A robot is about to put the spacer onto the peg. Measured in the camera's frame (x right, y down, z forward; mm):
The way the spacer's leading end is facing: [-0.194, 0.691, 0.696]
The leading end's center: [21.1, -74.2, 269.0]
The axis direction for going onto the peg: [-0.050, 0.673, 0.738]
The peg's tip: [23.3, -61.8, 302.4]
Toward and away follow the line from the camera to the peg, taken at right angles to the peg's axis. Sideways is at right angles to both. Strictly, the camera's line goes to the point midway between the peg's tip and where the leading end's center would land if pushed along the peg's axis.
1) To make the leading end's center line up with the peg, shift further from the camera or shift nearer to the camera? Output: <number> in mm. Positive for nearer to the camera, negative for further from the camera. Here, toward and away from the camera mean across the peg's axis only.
-13.7

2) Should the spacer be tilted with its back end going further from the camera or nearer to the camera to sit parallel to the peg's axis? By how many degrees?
3.4 deg nearer

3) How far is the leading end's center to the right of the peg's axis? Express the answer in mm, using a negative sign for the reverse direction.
-2.2

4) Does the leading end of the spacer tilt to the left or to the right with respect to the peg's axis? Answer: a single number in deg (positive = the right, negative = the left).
-8.0
